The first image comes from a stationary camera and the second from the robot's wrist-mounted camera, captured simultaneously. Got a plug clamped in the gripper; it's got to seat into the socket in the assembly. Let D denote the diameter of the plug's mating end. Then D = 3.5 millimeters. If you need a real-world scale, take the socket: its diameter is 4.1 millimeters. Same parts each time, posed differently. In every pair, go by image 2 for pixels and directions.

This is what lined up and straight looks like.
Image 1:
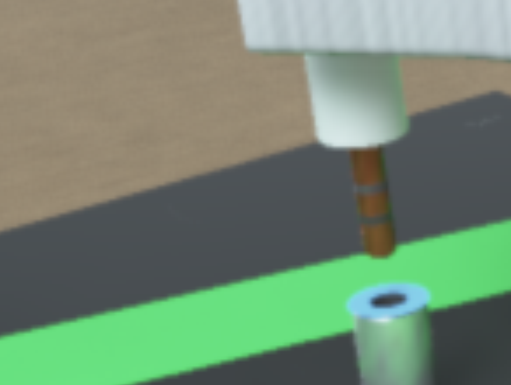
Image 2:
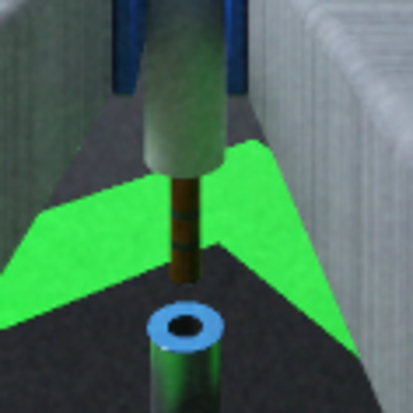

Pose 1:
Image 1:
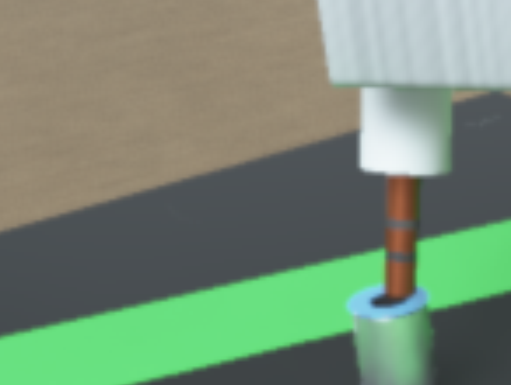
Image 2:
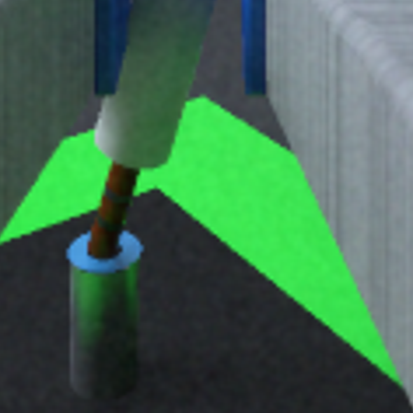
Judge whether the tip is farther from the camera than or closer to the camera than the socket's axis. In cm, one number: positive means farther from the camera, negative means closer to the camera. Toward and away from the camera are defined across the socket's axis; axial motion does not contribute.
-0.1
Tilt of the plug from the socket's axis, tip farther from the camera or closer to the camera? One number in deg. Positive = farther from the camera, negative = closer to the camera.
+7
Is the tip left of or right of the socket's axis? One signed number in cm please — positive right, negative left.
-0.1
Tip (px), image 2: (100, 253)

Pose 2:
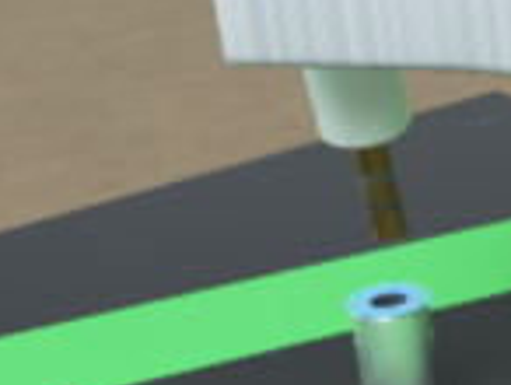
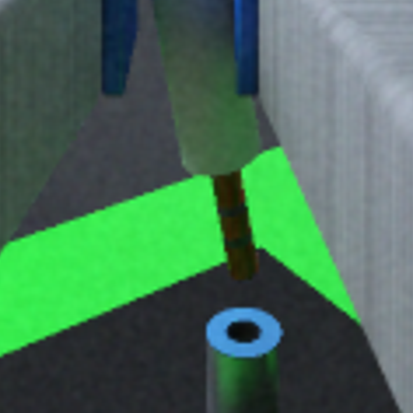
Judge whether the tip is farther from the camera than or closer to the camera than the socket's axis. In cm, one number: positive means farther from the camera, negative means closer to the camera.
-0.1
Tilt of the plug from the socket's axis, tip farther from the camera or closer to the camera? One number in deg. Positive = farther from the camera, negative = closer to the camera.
0
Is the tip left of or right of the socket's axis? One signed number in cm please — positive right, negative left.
0.0
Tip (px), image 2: (245, 275)

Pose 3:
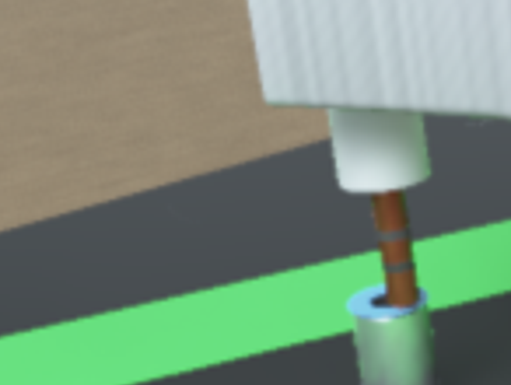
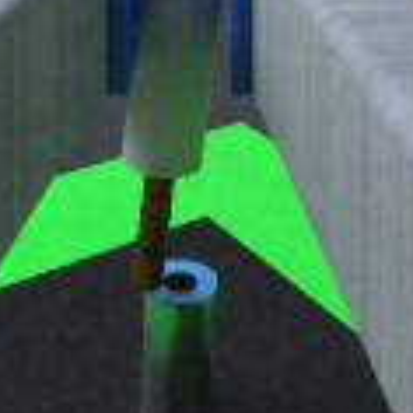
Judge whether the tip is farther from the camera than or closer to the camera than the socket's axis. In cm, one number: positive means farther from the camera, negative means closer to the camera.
-0.3
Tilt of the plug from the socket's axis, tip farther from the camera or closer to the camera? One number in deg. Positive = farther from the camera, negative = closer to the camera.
-2
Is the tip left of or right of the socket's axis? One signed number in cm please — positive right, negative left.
-0.4
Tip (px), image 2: (146, 286)

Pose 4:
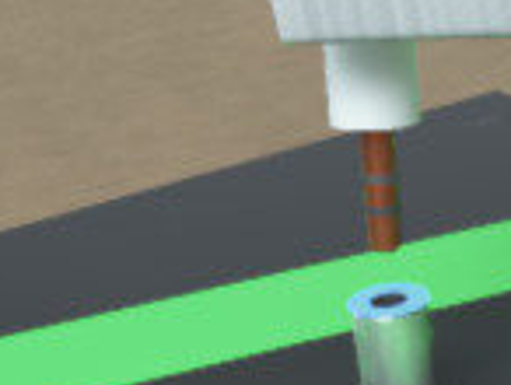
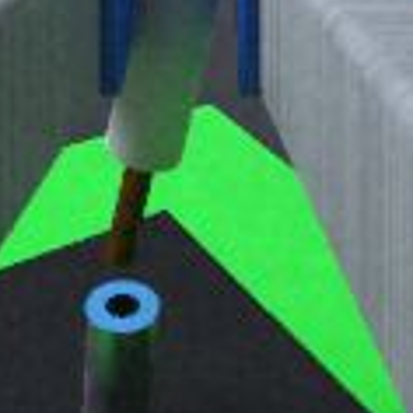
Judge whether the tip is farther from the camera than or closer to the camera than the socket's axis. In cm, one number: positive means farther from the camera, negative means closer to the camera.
-0.1
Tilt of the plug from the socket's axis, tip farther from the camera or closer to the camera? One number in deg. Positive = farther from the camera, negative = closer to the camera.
+1
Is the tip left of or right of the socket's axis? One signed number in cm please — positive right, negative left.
-0.1
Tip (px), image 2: (118, 260)
